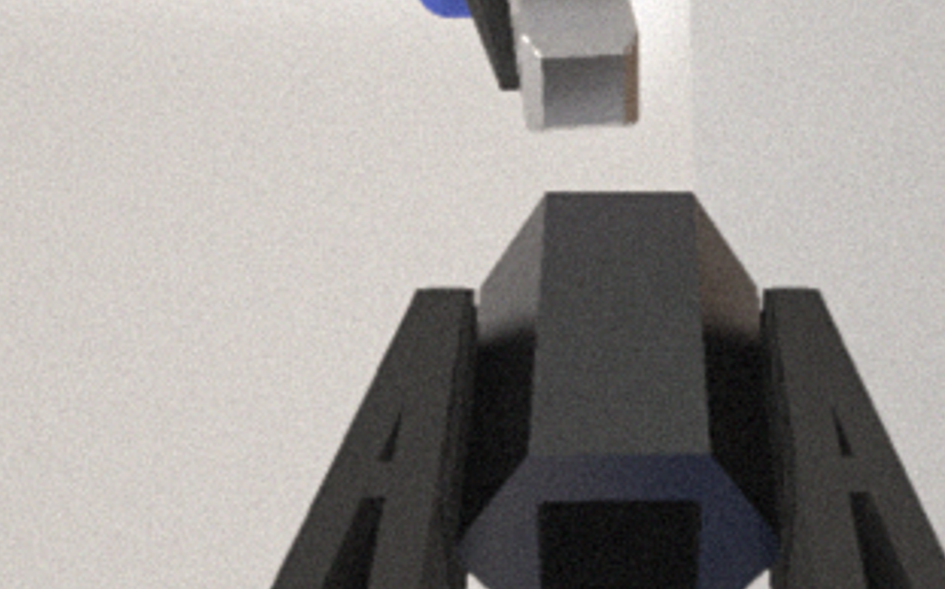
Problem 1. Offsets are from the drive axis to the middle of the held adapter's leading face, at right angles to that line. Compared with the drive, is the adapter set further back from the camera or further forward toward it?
Further back
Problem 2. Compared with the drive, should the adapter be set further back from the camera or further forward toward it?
Further forward
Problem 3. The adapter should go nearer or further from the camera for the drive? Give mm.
Nearer, 7 mm.
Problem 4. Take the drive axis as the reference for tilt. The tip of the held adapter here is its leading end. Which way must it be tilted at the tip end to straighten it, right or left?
left
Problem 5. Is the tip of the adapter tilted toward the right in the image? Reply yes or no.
yes
